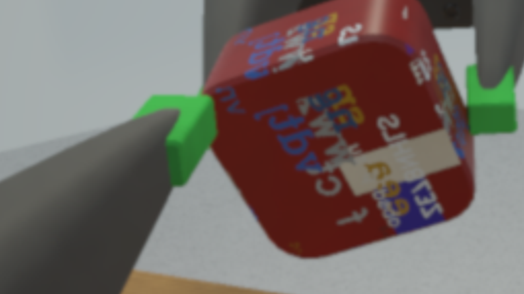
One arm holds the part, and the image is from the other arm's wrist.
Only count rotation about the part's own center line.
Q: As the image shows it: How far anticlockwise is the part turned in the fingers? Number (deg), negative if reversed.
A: +16
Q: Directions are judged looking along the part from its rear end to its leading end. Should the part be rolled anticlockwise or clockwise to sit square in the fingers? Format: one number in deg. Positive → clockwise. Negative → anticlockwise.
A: -16
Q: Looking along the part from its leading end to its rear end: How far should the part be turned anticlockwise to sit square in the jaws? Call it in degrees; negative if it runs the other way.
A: -16
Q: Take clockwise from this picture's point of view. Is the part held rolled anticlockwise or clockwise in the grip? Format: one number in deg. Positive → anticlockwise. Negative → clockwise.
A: +16
